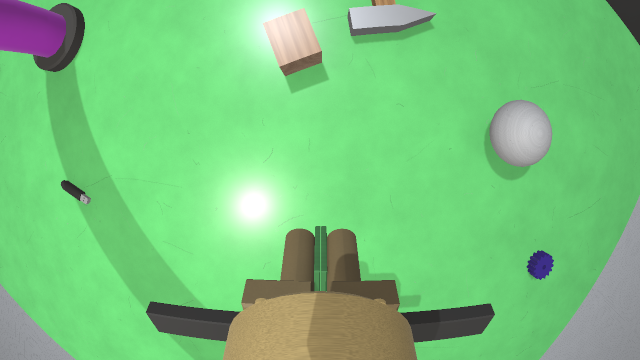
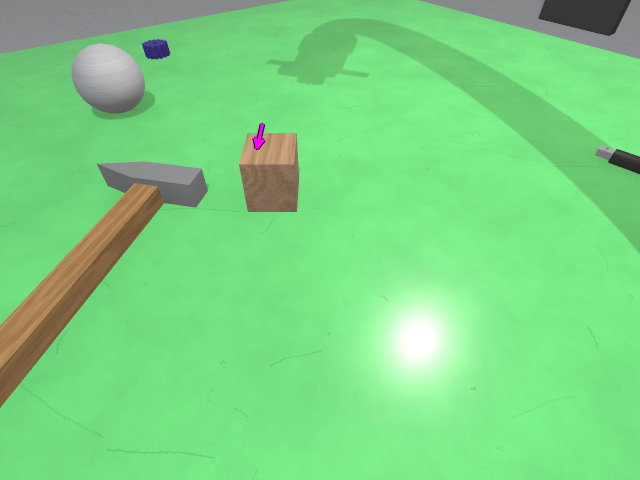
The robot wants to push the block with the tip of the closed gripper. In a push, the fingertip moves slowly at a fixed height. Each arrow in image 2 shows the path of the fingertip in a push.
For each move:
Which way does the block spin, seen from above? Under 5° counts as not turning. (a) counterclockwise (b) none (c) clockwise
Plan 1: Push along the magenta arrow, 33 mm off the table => a
